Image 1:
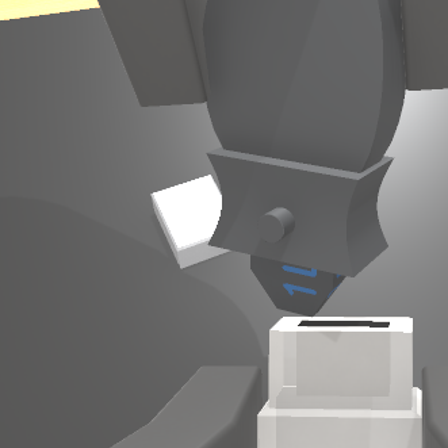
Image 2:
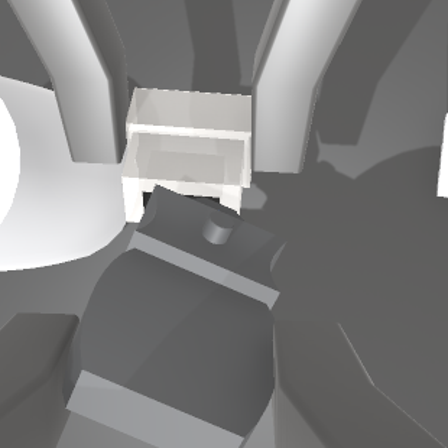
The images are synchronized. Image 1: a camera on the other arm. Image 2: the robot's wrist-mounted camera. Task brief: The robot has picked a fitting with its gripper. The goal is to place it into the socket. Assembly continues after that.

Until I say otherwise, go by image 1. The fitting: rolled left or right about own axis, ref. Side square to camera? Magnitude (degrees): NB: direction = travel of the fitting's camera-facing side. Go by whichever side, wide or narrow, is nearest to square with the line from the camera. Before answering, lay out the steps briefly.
Across its tip, its midline runs from (280, 305) to (315, 314)
Square to the camera, that would run from (277, 310) to (317, 310)
So it's rolled about 28° left
Final answer: 28° left
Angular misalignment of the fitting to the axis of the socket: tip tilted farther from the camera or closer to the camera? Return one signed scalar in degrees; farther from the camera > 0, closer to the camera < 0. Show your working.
If it were straight, the fitting would be seen about 81° from end-on
It's seen about 63° from end-on
Its rear end leans 81 - 63 = 18° closer to the camera, so its tip points farther from the camera
Final answer: 18
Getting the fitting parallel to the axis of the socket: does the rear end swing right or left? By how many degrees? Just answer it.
2° left
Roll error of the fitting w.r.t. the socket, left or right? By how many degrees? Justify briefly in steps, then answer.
Across its tip, its midline runs from (280, 305) to (315, 314)
Matched to the socket, that would run from (278, 308) to (317, 311)
So it's rolled about 19° left
Final answer: 19° left
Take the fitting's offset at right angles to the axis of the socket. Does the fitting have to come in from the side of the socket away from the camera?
No
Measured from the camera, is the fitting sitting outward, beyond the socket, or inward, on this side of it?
Inward
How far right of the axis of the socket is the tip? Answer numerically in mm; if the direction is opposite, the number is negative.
-7.4
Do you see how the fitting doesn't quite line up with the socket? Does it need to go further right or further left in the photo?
It needs to go further right.
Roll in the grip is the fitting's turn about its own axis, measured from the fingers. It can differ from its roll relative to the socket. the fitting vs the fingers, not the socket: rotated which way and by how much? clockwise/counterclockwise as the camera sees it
clockwise, 21°
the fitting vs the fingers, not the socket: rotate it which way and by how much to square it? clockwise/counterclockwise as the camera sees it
counterclockwise, 21°
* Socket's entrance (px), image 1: (344, 323)
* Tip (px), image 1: (297, 310)
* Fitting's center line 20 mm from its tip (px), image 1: (300, 189)
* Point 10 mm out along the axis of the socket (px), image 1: (344, 261)
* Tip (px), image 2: (217, 208)
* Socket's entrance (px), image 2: (181, 204)
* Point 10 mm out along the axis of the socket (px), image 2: (174, 246)
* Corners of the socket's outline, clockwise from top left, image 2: (142, 191), (219, 197), (219, 216), (143, 210)
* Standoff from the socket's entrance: 2.5 mm
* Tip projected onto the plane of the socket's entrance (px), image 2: (218, 197)
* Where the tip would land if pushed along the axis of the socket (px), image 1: (297, 326)
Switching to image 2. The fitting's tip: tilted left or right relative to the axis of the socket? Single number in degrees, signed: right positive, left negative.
6
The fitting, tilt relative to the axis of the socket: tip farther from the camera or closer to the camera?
Farther
